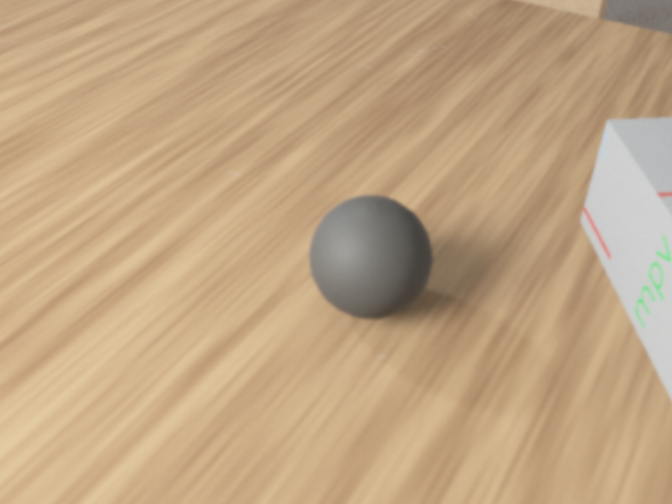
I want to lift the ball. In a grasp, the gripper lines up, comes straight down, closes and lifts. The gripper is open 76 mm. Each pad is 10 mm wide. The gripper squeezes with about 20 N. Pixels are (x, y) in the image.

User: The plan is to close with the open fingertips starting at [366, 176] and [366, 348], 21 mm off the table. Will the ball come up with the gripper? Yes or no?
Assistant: Yes
